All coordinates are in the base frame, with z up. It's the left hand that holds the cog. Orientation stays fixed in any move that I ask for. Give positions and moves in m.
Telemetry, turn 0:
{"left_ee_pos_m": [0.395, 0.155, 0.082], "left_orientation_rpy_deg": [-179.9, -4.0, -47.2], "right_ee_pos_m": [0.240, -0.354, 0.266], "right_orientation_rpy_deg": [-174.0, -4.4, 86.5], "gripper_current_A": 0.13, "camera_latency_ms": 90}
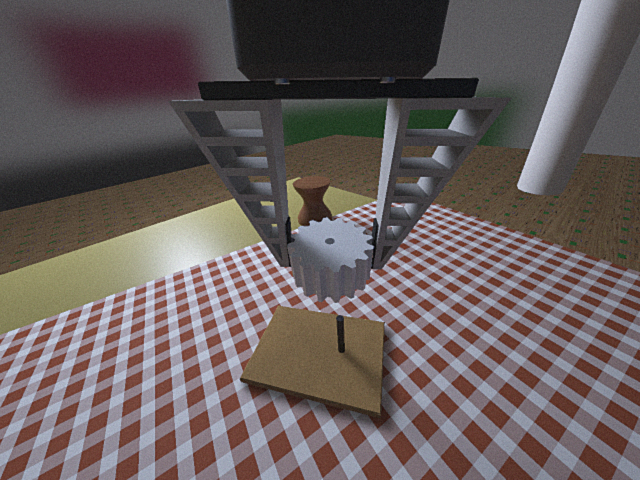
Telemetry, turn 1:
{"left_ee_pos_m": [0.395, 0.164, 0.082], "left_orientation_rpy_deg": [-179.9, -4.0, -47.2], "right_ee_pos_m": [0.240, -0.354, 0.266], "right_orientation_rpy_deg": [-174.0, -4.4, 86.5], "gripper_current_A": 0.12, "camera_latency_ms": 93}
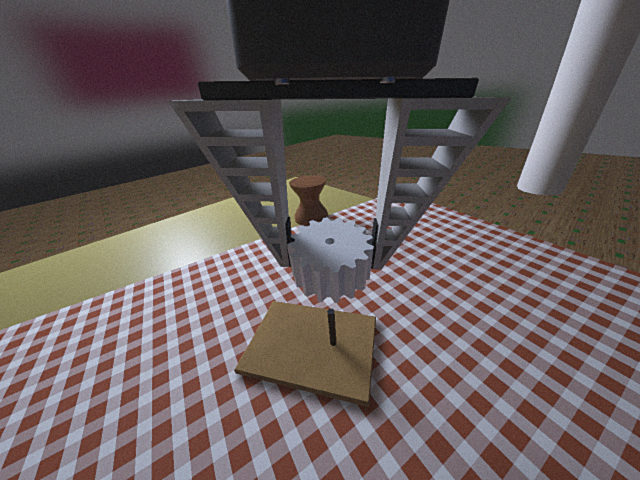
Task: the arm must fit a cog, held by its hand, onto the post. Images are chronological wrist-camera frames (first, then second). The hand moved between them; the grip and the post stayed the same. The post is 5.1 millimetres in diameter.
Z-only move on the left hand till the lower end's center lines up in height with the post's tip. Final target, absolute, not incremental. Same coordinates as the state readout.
[0.395, 0.164, 0.046]
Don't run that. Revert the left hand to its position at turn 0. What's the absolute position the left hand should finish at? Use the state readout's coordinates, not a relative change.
[0.395, 0.155, 0.082]
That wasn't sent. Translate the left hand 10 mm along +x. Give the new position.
[0.405, 0.164, 0.082]
